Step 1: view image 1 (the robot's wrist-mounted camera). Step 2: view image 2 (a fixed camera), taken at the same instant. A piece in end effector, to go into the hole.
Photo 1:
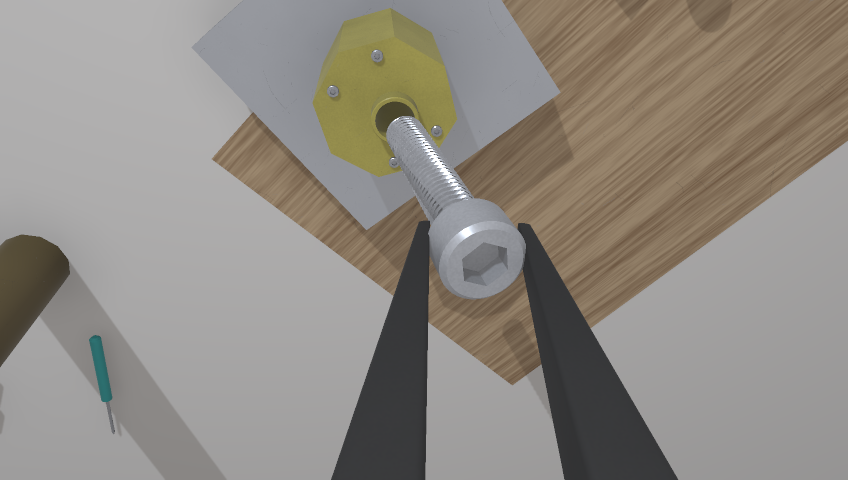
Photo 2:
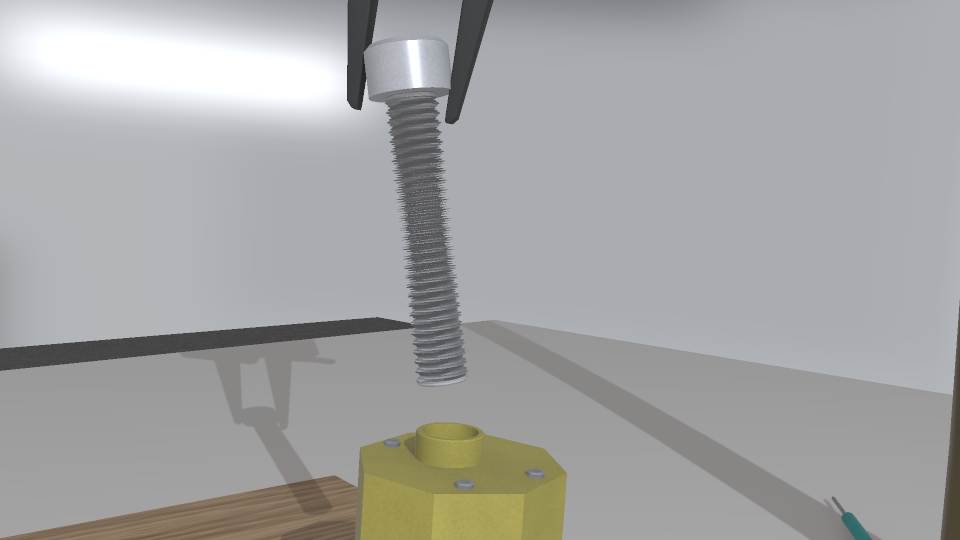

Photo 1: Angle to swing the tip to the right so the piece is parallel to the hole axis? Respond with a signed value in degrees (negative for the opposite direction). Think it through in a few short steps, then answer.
Tip at (404, 133)
50 mm back along its center line: (436, 185)
If it were straight, that would be at (411, 188)
The difference has a component of 25.4 px to the right
At about 2.98 px/mm, that's 25.4 / 2.98 = 8.5 mm
Its tail end leans asin(8.5 / 50) = 10° that way, so its tip points to the left
Answer: 10
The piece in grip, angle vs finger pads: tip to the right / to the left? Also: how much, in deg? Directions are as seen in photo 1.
Left, 15°
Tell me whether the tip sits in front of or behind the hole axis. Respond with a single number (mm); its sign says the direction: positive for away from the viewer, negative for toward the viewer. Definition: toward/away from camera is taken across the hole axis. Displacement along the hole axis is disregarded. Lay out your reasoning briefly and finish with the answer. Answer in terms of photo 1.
Photo 1: tip at (404, 133), hole at (395, 121)
Photo 2: tip at (442, 381), hole at (450, 431)
Let g be the gap along the axis, d the offset away from photo 1's camera, and s the offset to the right in photo 1
s ≈ 3.3 mm
In photo 1 it looks 5.3 mm out along the axis: 0.34 g + 0.94 d - 0.02 s = 5.3
In photo 2 it looks 14.4 mm out along the axis: 0.97 g + 0.26 d = 14.4
Solving: g = 14.7 mm, d = 0.4 mm
Answer: 0.4
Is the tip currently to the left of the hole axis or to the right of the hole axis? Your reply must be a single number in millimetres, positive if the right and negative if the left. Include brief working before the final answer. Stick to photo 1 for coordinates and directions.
Tip at (404, 133), hole at (395, 121)
Gap along the axis ≈ 14.8 mm
Pushed straight in, it lands at (403, 121)
Its miss has a component of 7.8 px to the right
Scale that way ≈ 2.35 px/mm
Offset = 7.8 / 2.35 = 3.3 mm
Answer: 3.3
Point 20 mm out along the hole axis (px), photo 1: (396, 138)
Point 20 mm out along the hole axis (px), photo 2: (454, 365)
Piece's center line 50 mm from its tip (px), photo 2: (424, 214)
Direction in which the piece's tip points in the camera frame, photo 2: [0.11, 0.99, 0.06]
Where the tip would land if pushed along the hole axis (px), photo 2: (439, 430)
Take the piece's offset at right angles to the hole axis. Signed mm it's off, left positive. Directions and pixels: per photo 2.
3.3 mm
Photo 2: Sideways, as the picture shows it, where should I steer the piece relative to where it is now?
Further right
